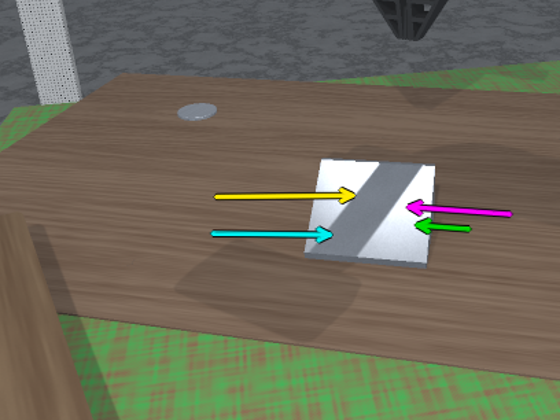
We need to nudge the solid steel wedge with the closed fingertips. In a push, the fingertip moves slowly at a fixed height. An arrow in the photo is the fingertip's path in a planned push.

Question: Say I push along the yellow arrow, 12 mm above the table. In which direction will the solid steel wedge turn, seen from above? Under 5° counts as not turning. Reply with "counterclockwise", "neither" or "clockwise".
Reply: clockwise

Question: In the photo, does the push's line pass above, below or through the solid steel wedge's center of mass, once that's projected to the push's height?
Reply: Above it

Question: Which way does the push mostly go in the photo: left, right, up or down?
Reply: right
